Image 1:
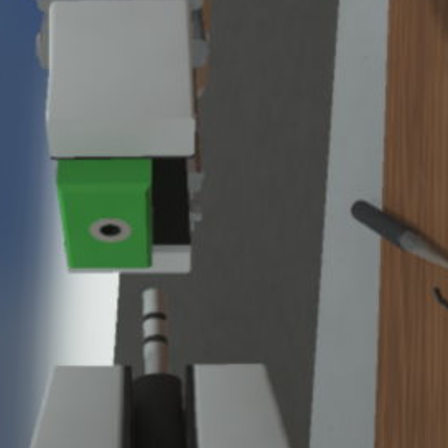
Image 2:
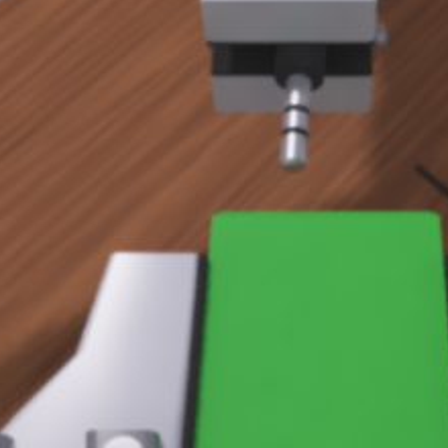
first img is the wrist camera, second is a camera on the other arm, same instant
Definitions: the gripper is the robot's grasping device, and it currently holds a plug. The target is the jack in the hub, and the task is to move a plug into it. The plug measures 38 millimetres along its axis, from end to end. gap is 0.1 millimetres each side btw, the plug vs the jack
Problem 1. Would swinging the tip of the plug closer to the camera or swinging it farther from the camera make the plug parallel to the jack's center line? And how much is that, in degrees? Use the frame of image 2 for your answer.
1.2° farther

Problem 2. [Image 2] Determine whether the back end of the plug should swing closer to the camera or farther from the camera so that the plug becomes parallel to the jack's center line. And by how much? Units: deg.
1.2° closer

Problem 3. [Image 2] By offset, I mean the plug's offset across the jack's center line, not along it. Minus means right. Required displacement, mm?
-4 mm

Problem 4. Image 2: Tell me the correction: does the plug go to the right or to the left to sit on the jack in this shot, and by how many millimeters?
To the right, 4 millimeters

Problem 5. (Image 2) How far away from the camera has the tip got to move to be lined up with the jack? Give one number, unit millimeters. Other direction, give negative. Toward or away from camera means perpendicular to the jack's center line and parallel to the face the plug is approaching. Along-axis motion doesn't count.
-7

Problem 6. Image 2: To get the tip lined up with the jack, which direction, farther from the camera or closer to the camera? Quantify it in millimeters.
7 mm closer

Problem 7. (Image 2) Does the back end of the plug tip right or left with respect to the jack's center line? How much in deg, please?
2.5° right

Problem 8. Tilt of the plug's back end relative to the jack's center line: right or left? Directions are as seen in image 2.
Right
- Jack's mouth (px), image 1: (110, 230)
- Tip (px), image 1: (153, 291)
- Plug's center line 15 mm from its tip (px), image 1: (157, 389)
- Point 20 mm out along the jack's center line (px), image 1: (107, 343)
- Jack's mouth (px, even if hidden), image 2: (320, 241)
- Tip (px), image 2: (292, 168)
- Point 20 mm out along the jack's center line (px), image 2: (320, 94)
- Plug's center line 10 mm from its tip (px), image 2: (297, 103)
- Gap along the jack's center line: 13 mm
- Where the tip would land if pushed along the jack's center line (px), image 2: (290, 268)
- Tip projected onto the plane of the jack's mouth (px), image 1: (152, 217)
